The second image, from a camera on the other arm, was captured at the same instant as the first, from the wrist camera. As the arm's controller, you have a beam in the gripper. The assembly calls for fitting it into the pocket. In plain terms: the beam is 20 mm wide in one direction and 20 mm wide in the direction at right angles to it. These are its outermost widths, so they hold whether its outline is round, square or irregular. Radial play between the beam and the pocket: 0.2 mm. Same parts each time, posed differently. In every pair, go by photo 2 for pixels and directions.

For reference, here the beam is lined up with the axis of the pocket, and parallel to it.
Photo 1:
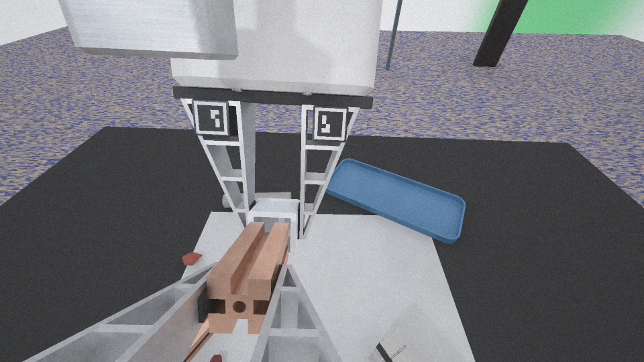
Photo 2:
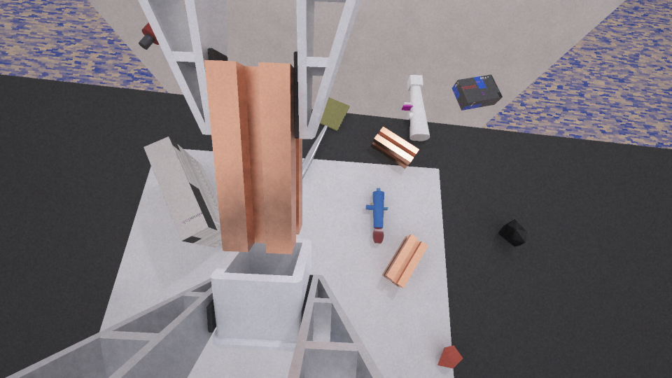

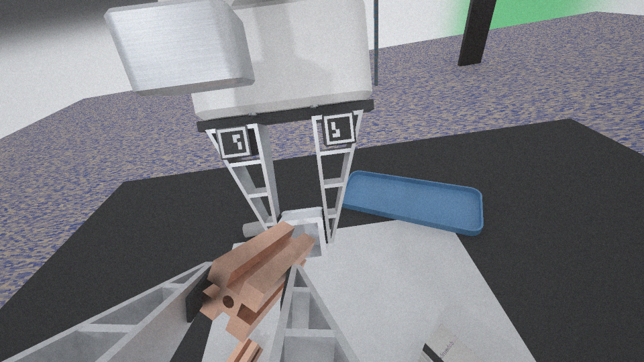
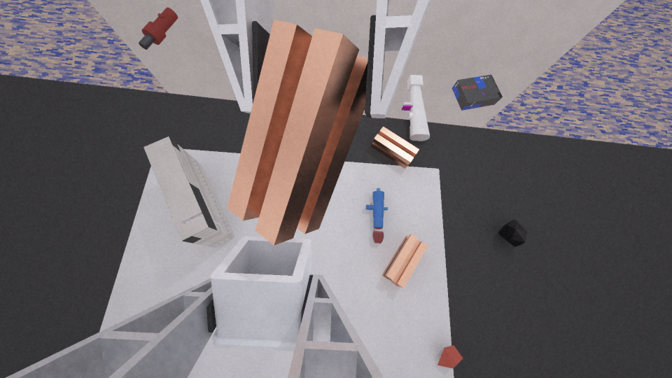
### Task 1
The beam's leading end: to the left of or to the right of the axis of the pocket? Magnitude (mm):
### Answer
right, 2.8 mm

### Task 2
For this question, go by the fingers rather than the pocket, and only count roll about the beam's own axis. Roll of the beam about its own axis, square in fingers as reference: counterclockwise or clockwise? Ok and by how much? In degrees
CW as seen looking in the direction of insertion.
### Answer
clockwise, 22°
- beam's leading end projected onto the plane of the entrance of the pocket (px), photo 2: (276, 261)

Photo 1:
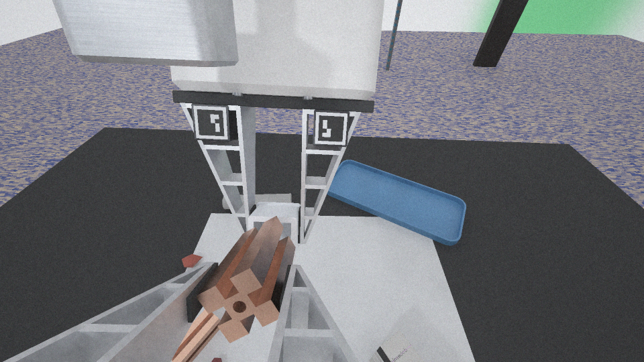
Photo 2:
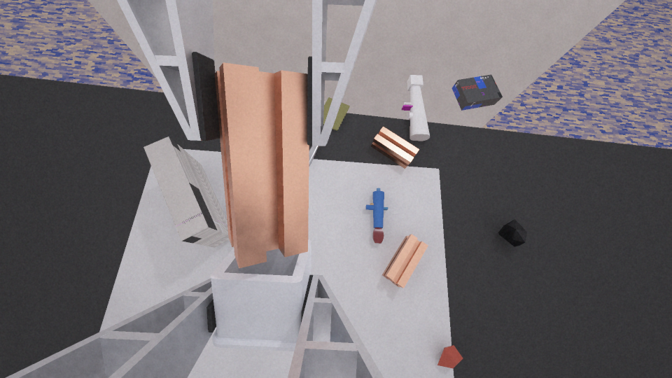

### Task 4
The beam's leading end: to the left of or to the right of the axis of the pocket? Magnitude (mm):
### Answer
left, 0.2 mm

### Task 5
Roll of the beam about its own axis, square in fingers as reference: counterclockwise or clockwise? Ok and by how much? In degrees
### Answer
counterclockwise, 31°
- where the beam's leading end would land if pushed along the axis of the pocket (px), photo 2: (267, 259)
